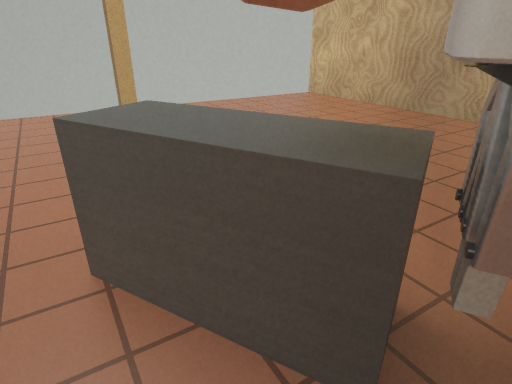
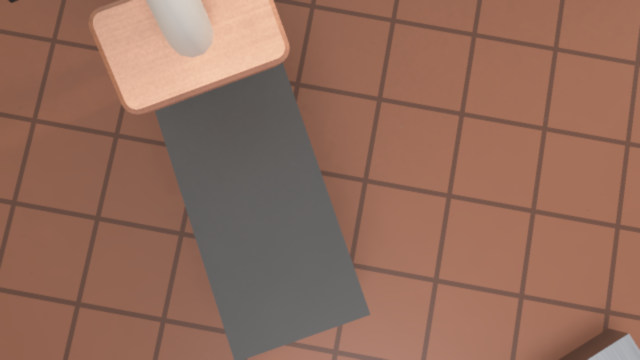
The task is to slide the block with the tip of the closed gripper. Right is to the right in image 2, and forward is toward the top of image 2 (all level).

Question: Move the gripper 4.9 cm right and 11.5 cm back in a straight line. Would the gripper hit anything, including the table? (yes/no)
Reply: yes
